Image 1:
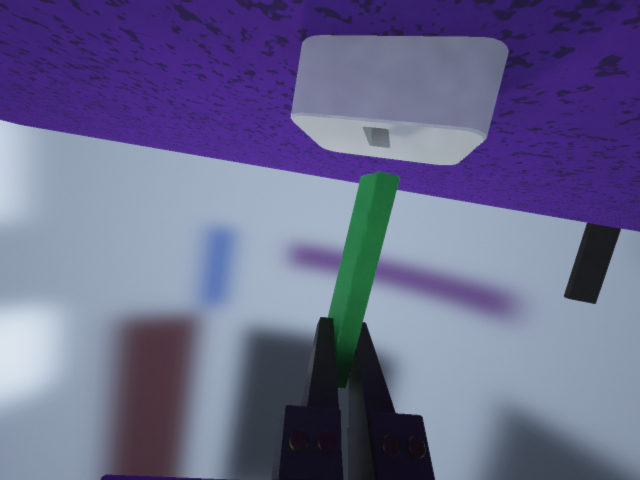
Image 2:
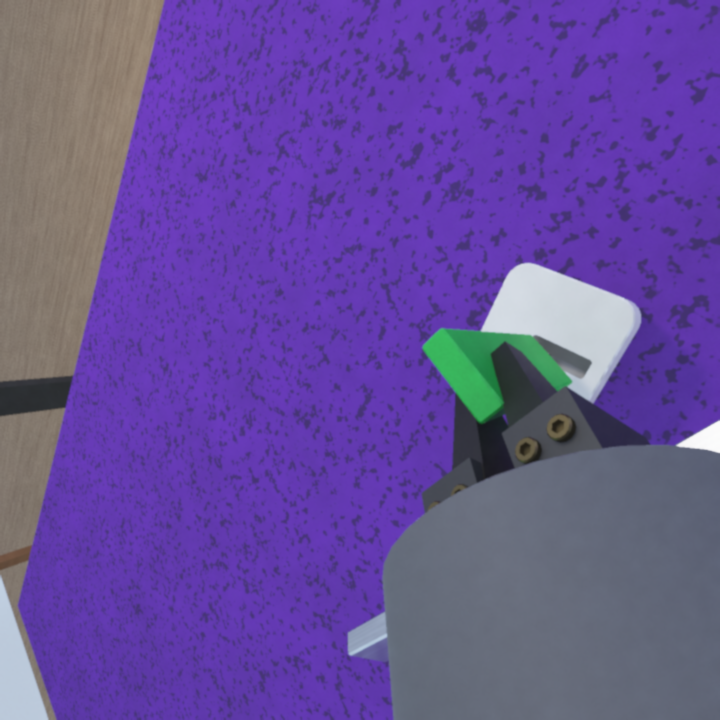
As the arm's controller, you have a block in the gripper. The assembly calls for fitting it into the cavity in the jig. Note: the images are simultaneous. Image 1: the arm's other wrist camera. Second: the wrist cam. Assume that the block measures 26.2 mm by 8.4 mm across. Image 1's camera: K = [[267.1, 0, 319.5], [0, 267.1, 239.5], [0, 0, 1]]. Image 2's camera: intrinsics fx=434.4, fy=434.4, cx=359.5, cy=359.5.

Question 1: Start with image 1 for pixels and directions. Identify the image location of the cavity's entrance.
(377, 138)
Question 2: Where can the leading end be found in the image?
(378, 175)
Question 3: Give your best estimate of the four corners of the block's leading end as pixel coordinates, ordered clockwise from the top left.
(362, 175), (380, 171), (399, 176), (377, 179)
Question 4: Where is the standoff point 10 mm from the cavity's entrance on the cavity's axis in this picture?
(372, 164)
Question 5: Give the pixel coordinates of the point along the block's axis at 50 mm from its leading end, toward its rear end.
(349, 293)
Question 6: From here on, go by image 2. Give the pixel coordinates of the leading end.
(543, 363)
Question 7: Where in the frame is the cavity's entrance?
(557, 356)
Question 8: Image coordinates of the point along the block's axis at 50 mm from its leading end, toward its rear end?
(504, 368)
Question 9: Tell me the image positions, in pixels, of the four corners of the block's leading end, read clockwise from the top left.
(517, 346), (530, 335), (571, 381), (557, 392)
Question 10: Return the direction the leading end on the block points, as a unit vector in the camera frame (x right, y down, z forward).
[0.59, -0.03, 0.81]
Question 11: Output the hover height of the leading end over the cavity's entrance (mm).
14.0 mm
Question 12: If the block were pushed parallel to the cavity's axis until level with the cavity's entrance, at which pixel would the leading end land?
(551, 361)
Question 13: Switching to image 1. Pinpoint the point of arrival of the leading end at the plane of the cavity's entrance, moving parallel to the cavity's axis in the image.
(385, 140)
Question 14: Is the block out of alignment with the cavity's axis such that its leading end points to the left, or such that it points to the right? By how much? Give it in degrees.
Right, 2 deg
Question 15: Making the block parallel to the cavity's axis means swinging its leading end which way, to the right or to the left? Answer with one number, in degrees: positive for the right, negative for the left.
-2
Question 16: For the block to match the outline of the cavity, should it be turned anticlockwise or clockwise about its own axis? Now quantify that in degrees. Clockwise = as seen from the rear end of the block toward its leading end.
Anticlockwise, 22 deg
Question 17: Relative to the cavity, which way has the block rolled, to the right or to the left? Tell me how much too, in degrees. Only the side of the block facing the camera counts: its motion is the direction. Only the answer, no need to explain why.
Right, 22 deg
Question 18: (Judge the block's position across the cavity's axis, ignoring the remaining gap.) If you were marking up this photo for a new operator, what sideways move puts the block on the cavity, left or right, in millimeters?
Left, 3.2 mm
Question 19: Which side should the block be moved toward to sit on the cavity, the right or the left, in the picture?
left
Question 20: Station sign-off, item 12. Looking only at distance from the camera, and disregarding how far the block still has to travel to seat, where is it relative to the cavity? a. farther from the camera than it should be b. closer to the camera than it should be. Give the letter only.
a
